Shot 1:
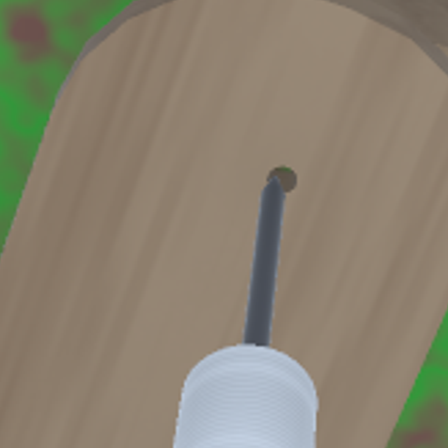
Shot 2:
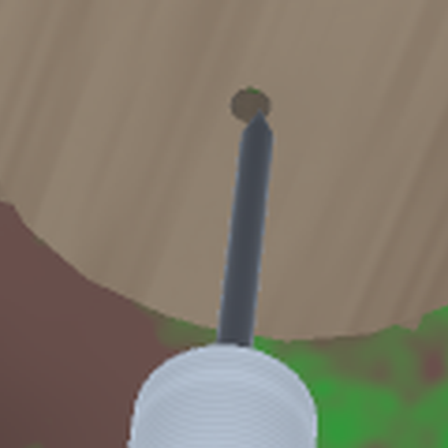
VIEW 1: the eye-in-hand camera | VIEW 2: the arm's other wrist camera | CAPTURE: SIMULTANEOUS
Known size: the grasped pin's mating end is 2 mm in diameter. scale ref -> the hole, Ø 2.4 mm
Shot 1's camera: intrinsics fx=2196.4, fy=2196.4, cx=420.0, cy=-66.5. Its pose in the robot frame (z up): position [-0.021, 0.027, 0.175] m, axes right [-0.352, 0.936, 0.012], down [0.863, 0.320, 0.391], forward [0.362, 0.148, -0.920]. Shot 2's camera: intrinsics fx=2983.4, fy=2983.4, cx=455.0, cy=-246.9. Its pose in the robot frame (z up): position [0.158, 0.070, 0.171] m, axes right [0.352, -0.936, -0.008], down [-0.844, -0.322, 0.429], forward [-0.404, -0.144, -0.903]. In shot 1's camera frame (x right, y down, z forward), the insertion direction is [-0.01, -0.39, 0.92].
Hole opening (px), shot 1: (282, 179)
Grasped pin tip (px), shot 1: (275, 176)
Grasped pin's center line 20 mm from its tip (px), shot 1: (258, 318)
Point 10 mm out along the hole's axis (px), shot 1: (276, 244)
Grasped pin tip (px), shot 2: (260, 112)
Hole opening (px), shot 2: (250, 105)
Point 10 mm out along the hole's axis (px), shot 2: (238, 200)
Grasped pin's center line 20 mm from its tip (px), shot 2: (238, 307)
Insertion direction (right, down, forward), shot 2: [0.01, -0.43, 0.90]
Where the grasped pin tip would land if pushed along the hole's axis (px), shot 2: (260, 111)
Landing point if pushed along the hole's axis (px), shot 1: (275, 176)
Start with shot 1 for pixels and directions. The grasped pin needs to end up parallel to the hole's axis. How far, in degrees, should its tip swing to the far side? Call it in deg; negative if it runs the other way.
+1
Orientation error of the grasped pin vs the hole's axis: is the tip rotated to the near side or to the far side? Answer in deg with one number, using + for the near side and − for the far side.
+1
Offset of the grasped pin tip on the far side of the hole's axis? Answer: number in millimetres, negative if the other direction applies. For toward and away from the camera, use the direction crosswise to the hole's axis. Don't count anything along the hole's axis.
0
